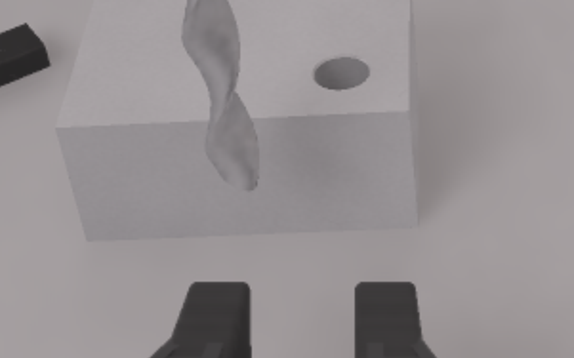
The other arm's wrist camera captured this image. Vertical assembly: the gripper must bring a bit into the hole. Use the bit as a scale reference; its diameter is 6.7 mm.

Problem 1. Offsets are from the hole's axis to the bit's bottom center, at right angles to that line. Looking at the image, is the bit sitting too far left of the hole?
Yes
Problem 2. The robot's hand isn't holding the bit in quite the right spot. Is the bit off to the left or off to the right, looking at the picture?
It's off to the left.
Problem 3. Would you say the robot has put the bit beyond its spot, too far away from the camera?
No
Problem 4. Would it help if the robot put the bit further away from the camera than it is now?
Yes
